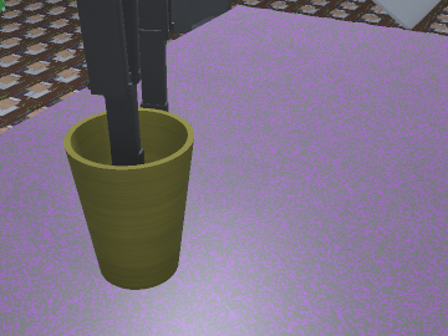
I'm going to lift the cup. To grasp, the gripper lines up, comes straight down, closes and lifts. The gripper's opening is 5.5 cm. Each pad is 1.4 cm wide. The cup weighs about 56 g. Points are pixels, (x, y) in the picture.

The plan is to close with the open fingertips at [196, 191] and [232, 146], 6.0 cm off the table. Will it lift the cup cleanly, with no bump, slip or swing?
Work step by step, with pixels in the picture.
Way in: a finger hits the cup at [186, 150].
Answer: No
